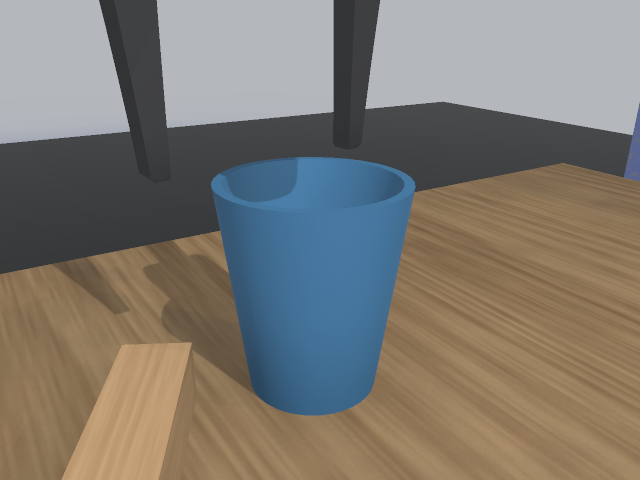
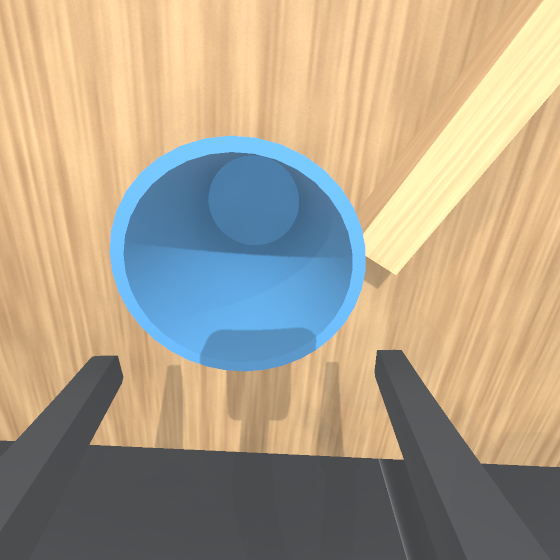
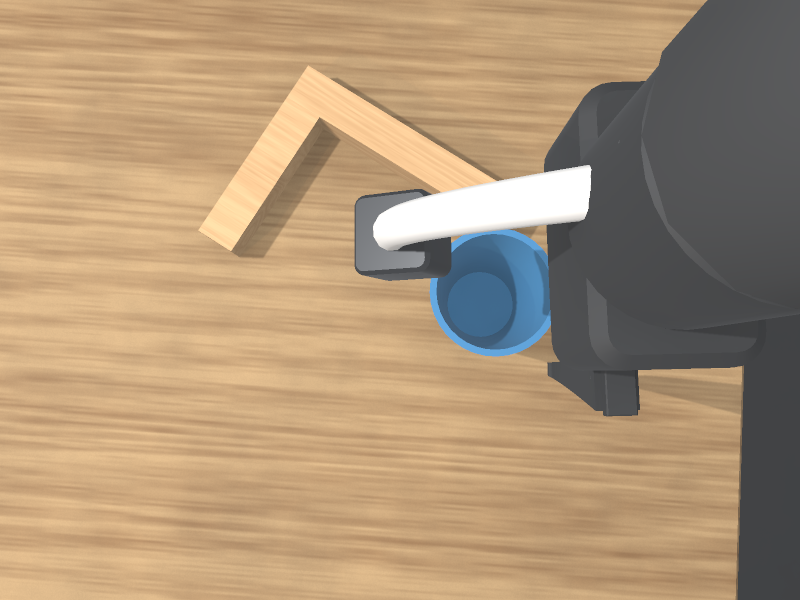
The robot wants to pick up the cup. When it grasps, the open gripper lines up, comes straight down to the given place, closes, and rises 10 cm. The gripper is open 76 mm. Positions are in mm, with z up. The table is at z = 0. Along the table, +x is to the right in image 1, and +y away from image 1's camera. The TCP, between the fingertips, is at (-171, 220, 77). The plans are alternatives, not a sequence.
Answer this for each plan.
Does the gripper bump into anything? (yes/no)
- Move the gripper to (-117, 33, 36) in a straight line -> yes
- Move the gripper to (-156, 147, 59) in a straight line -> yes
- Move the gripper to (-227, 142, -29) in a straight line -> yes
